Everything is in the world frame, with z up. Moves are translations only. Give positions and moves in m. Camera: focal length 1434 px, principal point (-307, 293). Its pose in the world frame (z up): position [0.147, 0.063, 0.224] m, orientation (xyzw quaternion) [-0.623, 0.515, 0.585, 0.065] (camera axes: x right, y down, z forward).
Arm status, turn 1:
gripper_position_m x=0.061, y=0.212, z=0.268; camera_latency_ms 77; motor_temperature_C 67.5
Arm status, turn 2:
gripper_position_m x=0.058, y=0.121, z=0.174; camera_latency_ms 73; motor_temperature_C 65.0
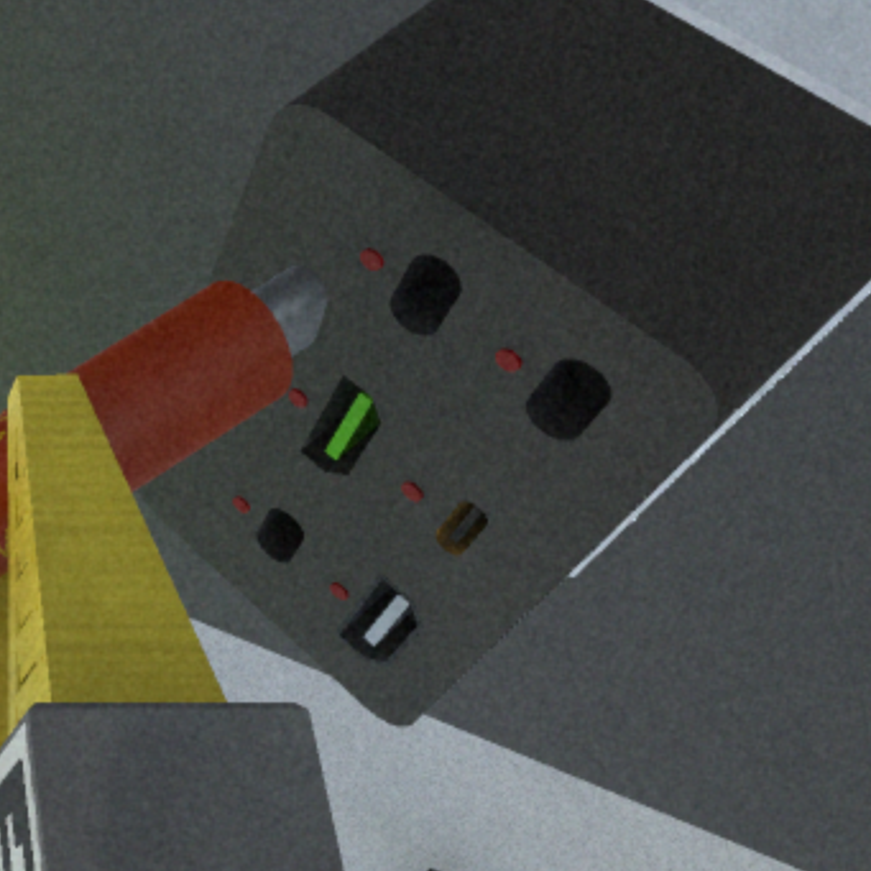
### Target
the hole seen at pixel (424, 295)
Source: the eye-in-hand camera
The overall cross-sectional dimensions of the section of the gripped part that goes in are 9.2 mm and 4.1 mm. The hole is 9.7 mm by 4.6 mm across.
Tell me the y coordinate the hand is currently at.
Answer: 0.121

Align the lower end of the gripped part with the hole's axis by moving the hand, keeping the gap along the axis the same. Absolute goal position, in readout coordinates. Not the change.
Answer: x=0.054, y=0.117, z=0.174

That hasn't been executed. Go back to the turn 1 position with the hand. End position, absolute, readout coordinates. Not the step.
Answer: x=0.061, y=0.212, z=0.268

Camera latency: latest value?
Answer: 73 ms
